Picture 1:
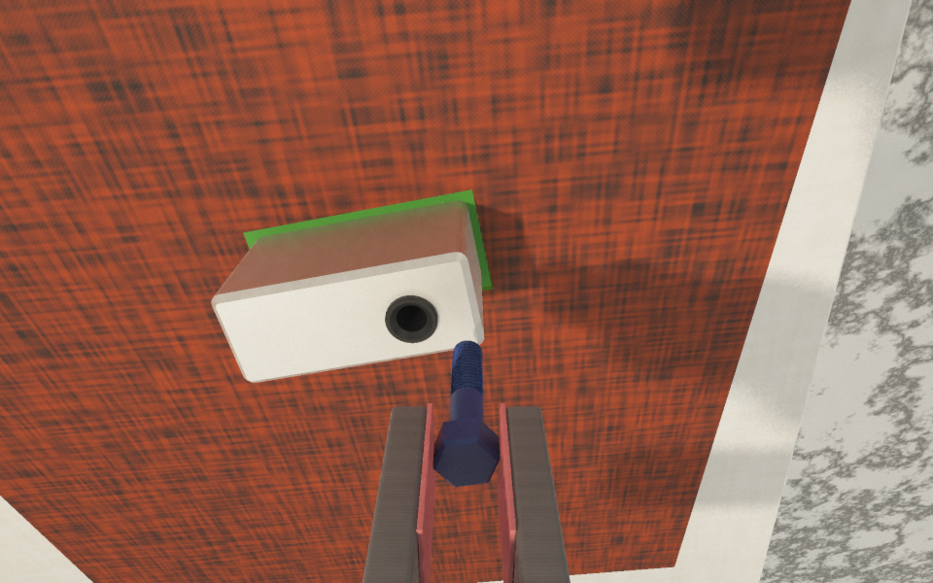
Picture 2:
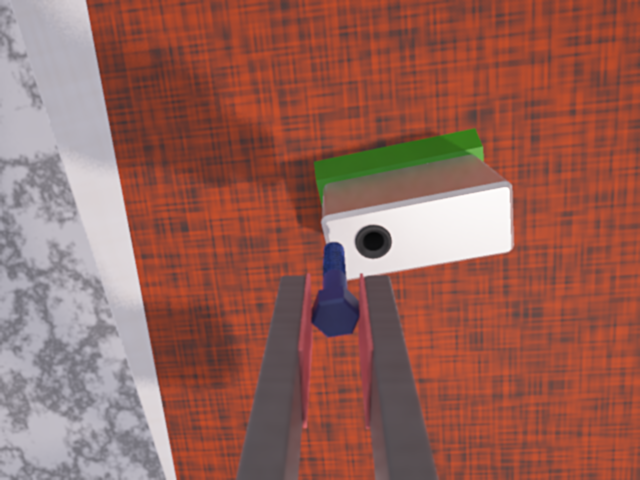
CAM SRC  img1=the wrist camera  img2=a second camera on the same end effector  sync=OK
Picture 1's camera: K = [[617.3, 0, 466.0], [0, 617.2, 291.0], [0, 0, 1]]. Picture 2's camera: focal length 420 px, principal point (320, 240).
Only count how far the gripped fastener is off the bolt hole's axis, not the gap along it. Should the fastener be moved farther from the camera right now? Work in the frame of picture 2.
Yes

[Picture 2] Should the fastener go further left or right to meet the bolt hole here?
right

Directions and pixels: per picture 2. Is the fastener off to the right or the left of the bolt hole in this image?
The left
